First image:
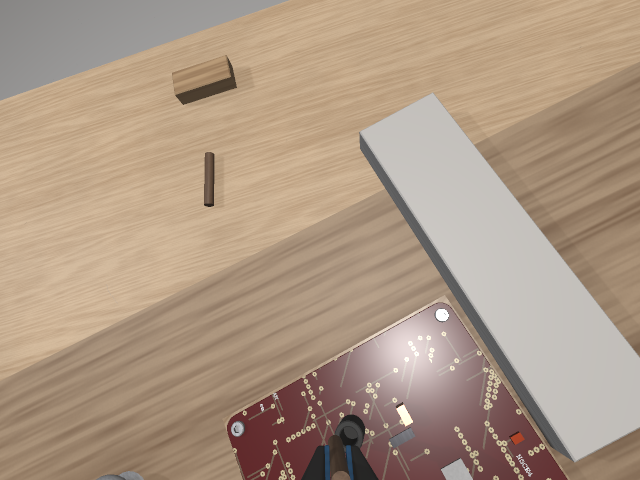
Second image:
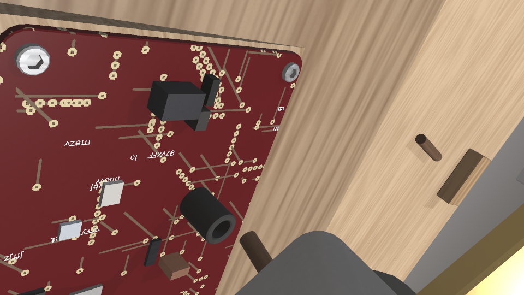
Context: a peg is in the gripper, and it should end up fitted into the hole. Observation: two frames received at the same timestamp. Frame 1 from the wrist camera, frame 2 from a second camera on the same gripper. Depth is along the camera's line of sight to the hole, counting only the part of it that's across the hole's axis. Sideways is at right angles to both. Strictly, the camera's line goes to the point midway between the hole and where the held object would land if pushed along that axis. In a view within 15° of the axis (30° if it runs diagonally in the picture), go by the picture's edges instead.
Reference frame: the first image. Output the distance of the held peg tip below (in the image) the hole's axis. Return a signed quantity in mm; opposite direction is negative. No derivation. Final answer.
0
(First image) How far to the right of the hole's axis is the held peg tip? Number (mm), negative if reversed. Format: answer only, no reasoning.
-4
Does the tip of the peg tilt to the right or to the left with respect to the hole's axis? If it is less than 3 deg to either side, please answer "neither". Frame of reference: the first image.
left
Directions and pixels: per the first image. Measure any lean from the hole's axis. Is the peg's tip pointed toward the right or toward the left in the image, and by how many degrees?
Toward the left, 11°
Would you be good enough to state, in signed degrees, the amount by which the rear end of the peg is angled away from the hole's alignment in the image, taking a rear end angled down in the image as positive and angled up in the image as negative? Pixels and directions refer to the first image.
+4°
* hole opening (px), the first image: [348, 437]
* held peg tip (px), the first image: [335, 443]
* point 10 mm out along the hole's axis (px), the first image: [345, 443]
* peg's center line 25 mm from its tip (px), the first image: [339, 474]
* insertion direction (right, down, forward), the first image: [0.18, 0.33, 0.92]
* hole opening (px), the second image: [222, 230]
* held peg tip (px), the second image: [247, 237]
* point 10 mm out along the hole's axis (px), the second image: [243, 252]
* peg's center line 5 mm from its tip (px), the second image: [256, 251]
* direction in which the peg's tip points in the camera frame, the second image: [-0.48, -0.63, 0.61]
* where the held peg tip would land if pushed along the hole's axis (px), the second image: [229, 219]
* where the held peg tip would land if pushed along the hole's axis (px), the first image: [338, 437]
